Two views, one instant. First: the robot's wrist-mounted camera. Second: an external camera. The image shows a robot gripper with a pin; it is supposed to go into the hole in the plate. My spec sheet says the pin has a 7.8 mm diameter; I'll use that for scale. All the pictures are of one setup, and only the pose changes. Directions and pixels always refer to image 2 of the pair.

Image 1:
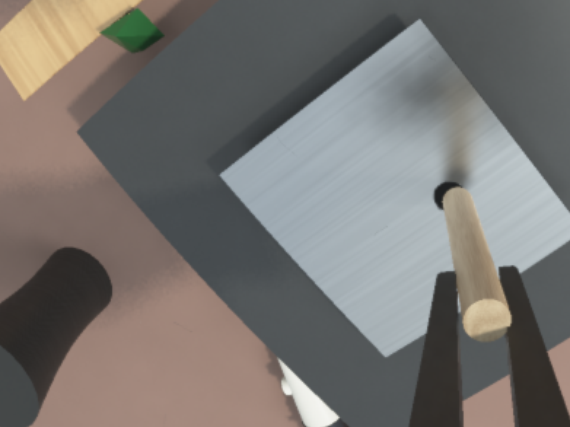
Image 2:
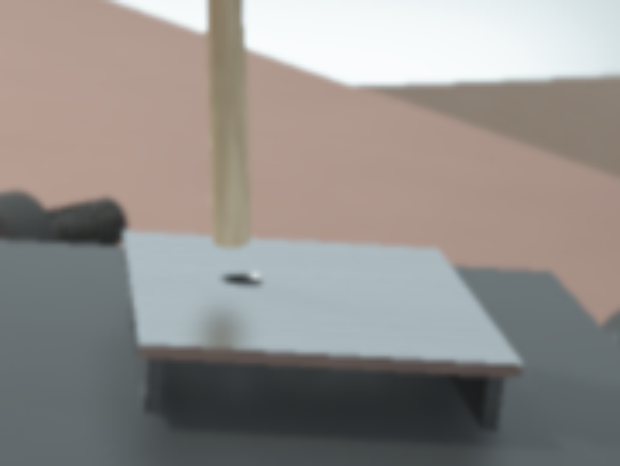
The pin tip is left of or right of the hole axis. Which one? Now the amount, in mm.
2.8 mm left
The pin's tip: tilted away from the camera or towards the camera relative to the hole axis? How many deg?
5.0° away
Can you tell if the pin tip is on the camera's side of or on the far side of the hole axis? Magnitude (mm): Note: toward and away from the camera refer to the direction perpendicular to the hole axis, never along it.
0.8 mm to the camera's side

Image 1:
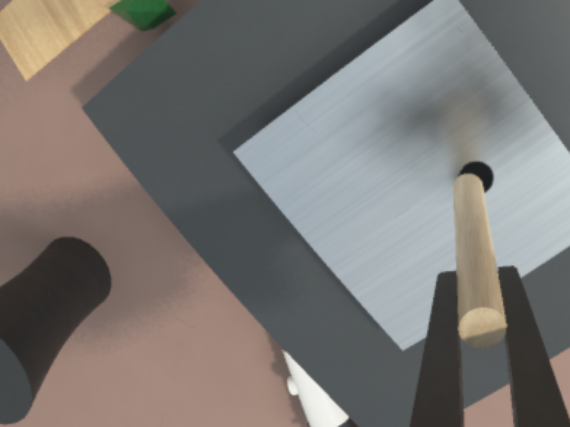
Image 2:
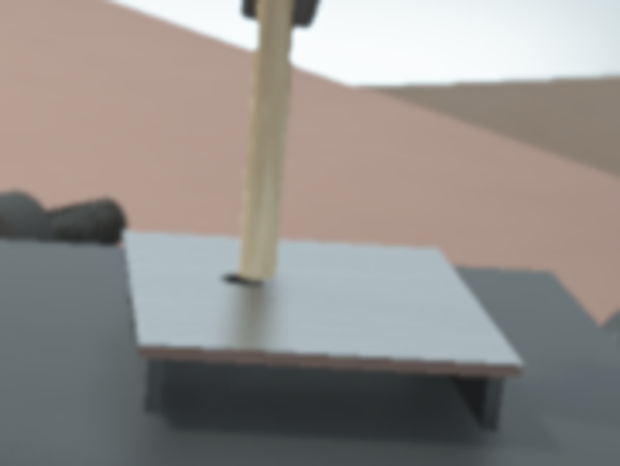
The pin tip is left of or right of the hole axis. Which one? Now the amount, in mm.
2.9 mm right
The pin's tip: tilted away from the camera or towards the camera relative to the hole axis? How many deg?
1.4° away
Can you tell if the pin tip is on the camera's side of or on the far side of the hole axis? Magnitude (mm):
1.0 mm to the far side

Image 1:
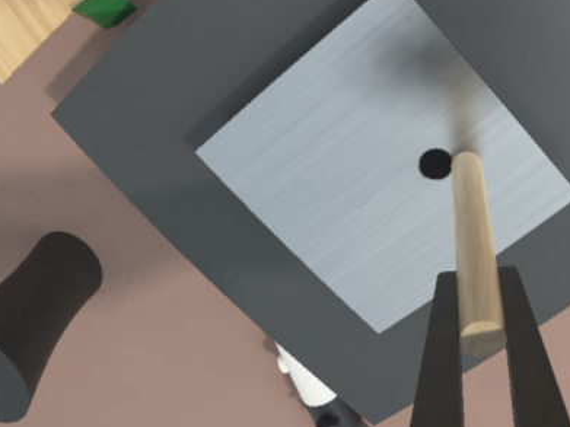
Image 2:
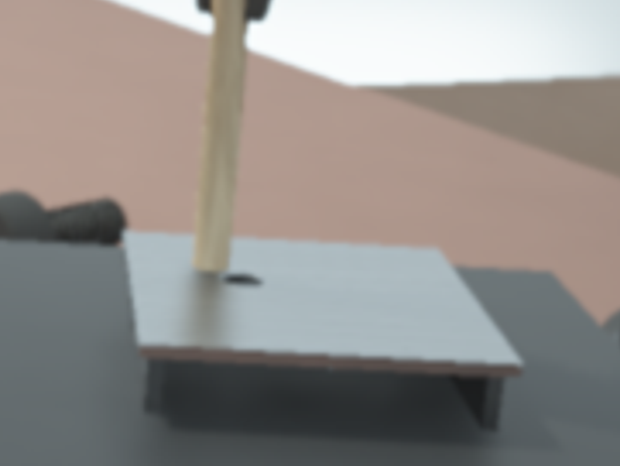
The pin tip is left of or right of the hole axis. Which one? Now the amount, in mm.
6.7 mm left
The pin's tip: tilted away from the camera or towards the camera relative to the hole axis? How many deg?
0.2° towards
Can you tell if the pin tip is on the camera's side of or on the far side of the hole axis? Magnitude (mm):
4.0 mm to the far side

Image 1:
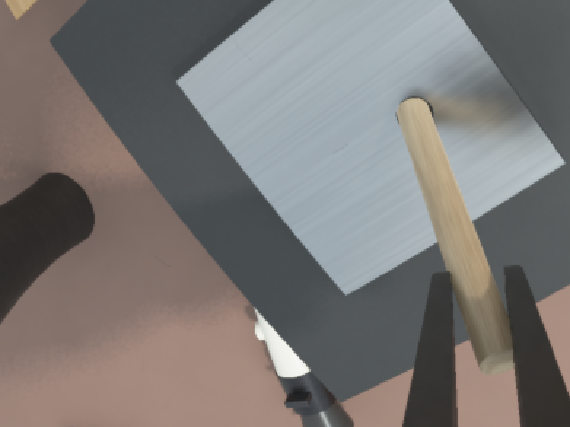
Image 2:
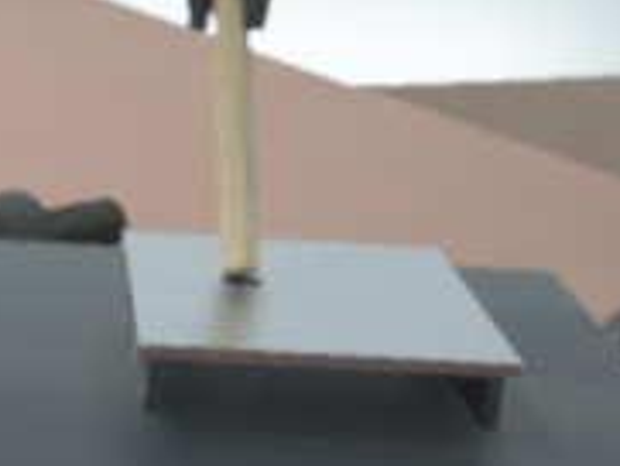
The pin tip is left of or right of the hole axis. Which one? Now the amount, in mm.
0.5 mm left
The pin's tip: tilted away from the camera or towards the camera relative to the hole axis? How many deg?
28.5° towards
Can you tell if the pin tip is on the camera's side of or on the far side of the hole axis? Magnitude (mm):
1.5 mm to the camera's side

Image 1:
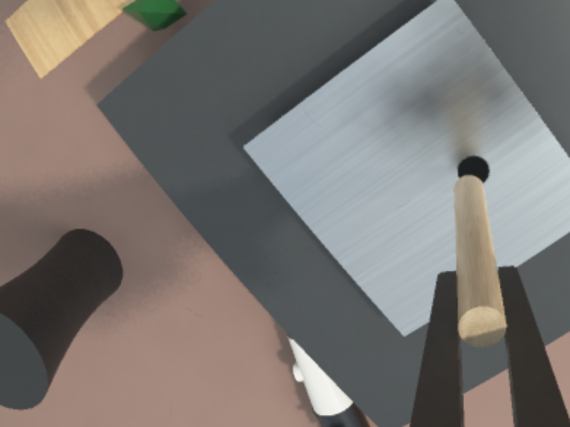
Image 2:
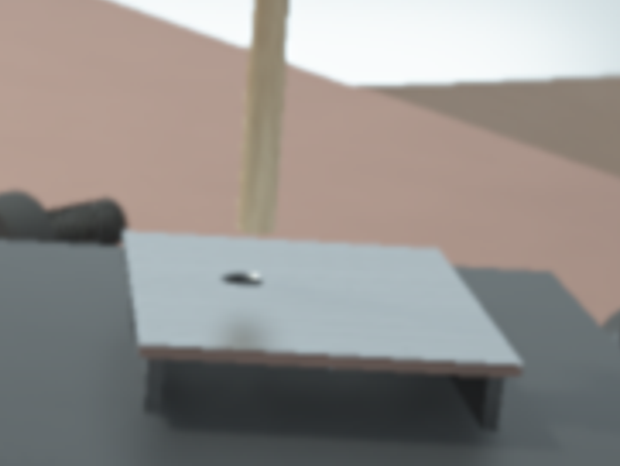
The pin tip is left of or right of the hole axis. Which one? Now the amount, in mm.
1.9 mm right
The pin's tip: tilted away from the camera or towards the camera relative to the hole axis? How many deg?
2.2° away
